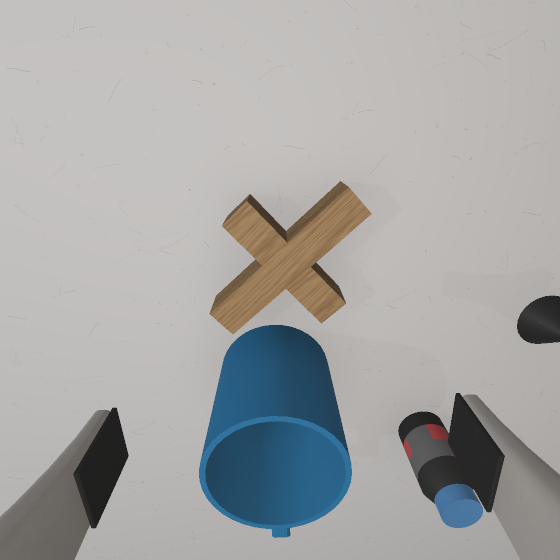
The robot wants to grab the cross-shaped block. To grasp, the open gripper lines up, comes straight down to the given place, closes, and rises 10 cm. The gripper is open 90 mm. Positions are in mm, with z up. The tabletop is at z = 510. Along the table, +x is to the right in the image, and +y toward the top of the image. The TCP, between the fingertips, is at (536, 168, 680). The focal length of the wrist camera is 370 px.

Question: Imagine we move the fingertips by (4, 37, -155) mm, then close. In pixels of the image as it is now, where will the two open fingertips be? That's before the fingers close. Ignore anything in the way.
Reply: (214, 201) and (357, 195)

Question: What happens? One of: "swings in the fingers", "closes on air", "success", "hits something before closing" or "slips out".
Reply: hits something before closing
